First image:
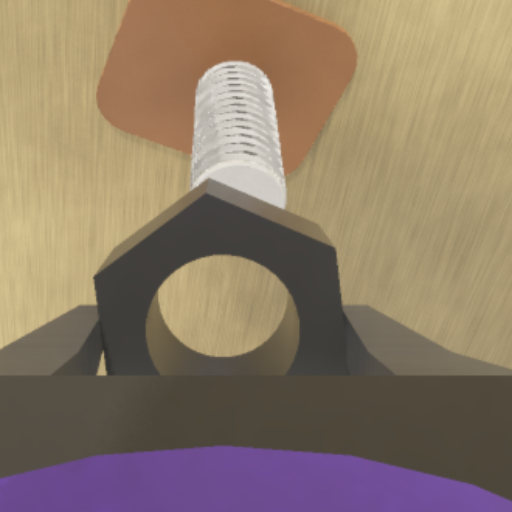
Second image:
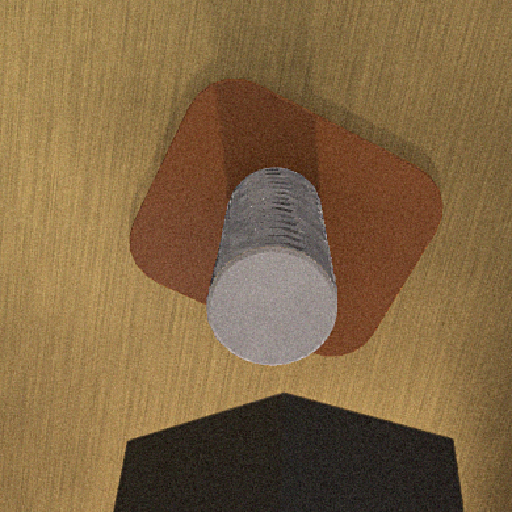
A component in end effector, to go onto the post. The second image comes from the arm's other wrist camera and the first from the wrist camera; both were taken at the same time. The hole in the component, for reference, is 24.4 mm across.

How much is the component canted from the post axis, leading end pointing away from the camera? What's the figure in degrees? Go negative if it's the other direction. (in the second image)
-28
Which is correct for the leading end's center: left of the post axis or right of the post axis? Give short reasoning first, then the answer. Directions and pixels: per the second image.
Leading end at (293,476), post at (272,309)
Gap along the axis ≈ 35.7 mm
Pushed straight on, it lands at (290,340)
Its miss has a component of 17.6 px right
Scale that way ≈ 5.64 px/mm
Offset = 17.6 / 5.64 = 3.1 mm
=> Right
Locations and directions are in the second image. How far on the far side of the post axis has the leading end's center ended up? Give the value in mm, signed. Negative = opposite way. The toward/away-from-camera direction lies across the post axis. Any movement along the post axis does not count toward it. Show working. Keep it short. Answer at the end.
The second image: leading end at (293,476), post at (272,309)
The first image: leading end at (222,293), post at (237,203)
Let g be the gap along the axis, d the offset away from the second image's camera, and s the offset to the right in the second image
s ≈ 3.1 mm
In the second image it looks 21.3 mm out along the axis: 0.45 g + 0.89 d - 0.03 s = 21.3
In the first image it looks 16.8 mm out along the axis: 0.6 g - 0.8 d + 0.03 s = 16.8
Solving: g = 35.8 mm, d = 5.9 mm
=> 5.9
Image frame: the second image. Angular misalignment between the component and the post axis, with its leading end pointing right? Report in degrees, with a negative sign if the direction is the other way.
2
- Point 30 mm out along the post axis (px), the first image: (240,294)
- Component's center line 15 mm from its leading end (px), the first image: (222,319)
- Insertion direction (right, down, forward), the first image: [0.00, -0.53, 0.85]
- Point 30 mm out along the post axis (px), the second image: (269,410)
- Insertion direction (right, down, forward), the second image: [-0.03, -0.30, 0.95]
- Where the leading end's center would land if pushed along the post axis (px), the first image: (222,183)
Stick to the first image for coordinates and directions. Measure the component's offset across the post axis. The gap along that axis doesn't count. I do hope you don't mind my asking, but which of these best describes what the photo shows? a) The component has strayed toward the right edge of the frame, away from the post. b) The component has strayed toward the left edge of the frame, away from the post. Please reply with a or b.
b
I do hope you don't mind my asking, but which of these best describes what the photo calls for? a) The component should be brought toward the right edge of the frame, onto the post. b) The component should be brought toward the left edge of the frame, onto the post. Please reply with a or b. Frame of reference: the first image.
a
